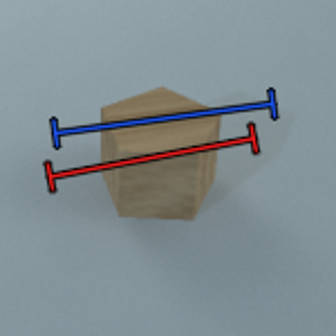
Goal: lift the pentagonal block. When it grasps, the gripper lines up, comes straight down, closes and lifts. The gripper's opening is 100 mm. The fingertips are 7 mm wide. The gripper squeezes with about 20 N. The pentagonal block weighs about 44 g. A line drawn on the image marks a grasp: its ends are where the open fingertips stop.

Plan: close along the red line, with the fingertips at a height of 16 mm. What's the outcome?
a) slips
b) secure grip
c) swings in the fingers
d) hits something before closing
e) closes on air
b
